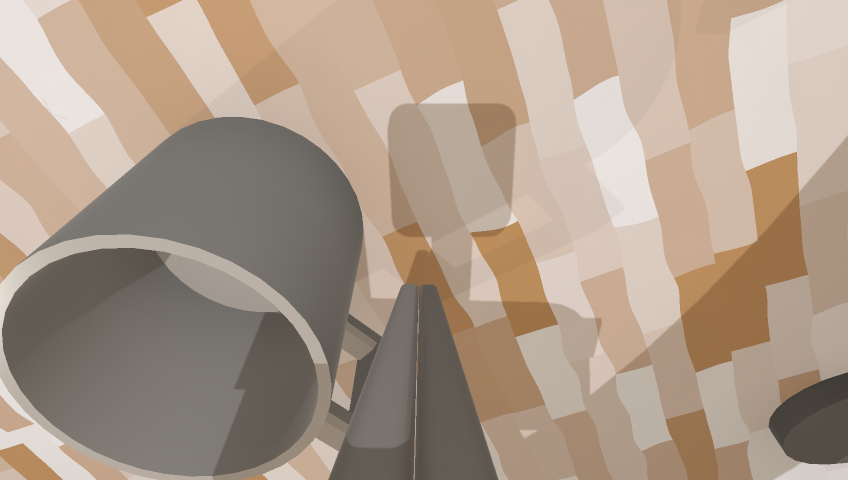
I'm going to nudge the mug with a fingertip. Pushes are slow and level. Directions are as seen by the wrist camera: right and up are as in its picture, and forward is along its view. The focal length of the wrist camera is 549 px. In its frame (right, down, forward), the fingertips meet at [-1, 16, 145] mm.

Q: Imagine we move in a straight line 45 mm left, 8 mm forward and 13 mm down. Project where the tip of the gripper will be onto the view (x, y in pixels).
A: [257, 344]

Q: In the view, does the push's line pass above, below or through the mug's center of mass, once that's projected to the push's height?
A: Through it

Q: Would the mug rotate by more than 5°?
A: No.

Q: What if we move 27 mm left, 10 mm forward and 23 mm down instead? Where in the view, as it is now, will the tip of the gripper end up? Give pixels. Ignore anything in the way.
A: [323, 376]

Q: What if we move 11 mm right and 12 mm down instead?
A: [459, 343]

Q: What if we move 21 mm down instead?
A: [418, 379]

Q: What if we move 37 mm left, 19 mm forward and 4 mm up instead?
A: [293, 279]

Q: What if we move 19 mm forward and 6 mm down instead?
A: [420, 312]

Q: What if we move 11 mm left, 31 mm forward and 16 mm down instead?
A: [385, 337]
